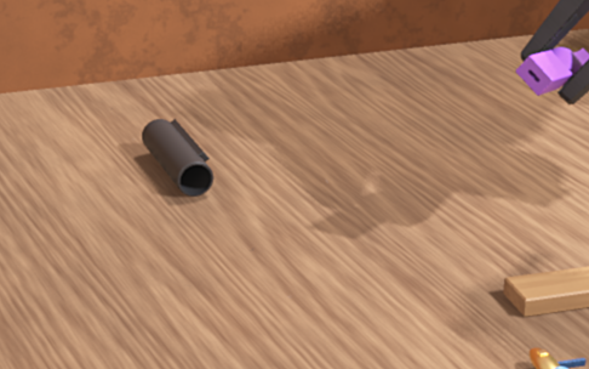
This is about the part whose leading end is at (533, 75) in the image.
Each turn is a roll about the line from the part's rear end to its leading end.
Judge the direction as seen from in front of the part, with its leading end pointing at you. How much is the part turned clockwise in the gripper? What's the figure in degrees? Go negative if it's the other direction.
4
